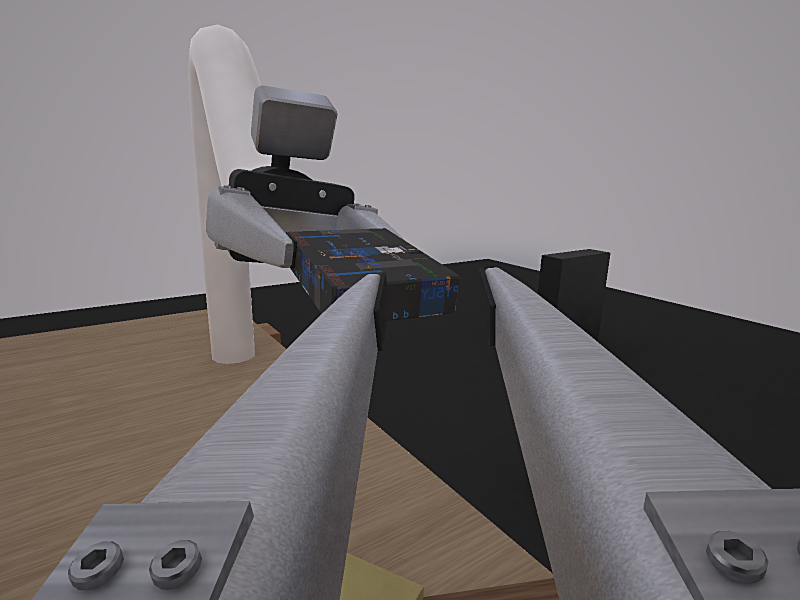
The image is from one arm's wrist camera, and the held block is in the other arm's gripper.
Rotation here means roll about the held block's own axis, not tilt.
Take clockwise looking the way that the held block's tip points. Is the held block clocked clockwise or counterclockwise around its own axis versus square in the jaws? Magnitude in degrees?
8 degrees clockwise
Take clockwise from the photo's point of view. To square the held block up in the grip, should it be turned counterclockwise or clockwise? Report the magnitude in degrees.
8 degrees clockwise
